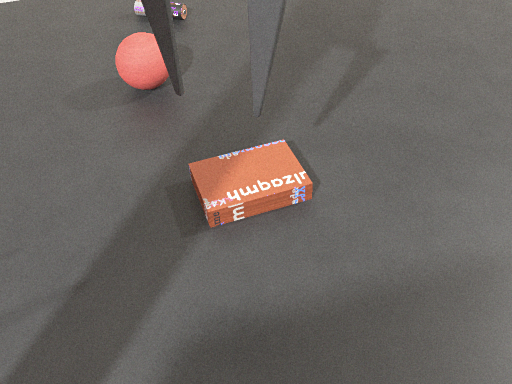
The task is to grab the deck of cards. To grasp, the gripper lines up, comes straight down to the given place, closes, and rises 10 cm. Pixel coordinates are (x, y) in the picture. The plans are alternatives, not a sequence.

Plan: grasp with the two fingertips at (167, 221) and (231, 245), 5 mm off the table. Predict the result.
The fingers miss it, and close on air.

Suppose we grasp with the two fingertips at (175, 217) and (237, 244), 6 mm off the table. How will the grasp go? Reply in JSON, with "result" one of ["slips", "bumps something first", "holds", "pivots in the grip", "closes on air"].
{"result": "closes on air"}

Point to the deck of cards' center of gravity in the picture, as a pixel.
(249, 181)
